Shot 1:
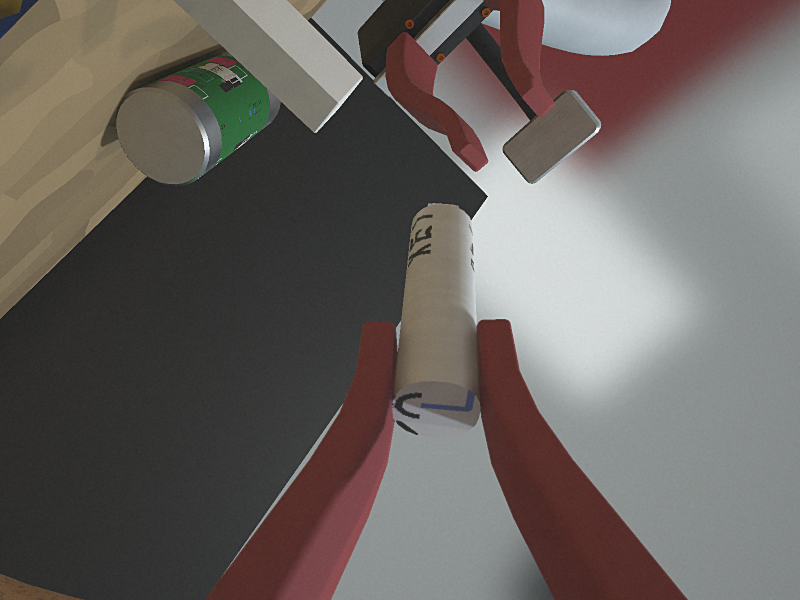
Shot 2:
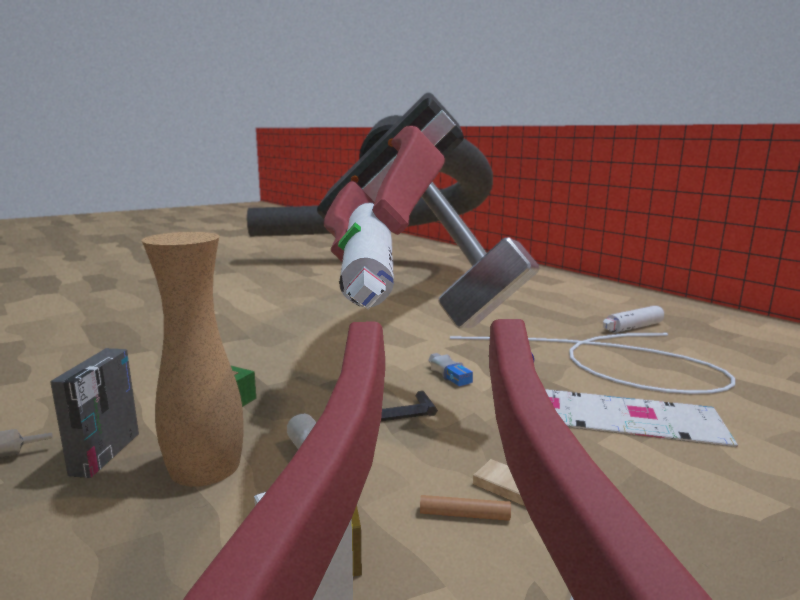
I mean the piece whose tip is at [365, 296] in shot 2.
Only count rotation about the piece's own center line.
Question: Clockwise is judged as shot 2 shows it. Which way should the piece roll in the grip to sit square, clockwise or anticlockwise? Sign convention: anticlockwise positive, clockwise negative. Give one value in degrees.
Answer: -6

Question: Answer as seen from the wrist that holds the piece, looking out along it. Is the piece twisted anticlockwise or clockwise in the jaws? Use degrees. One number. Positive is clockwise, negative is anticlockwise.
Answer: 6

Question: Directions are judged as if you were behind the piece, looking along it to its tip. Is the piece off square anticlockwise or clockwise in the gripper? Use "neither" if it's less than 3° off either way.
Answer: Clockwise

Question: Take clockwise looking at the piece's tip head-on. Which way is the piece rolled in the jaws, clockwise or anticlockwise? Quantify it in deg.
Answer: Anticlockwise, 6°

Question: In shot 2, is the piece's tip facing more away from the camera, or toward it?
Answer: Toward
